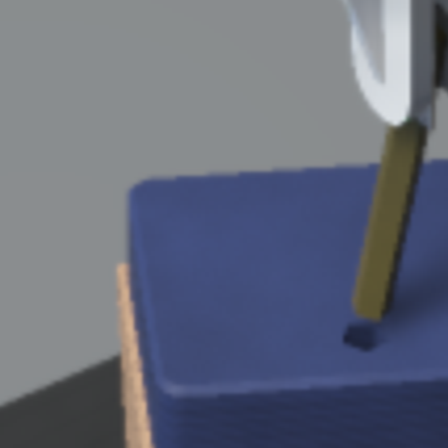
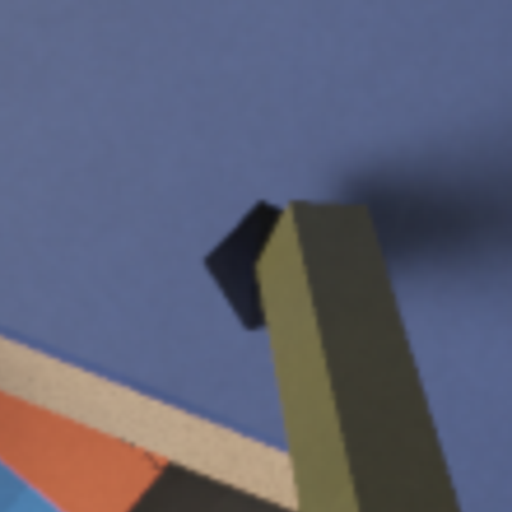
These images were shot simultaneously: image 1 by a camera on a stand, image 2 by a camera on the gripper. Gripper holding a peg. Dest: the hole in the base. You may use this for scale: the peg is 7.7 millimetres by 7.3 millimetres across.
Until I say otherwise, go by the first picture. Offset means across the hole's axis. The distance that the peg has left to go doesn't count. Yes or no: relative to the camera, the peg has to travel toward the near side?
Yes
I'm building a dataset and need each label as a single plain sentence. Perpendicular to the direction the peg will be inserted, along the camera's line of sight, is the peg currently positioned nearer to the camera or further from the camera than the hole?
It is positioned further from the camera.
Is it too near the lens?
No
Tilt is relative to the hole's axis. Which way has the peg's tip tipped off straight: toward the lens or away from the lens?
Toward the lens, by 2°.
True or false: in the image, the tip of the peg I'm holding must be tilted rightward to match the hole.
True
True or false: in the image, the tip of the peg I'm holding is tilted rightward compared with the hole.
False
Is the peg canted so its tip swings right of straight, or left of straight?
Left
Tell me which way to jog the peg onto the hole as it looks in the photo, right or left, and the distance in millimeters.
Left, 1 millimeter
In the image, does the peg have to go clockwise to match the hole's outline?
Yes.
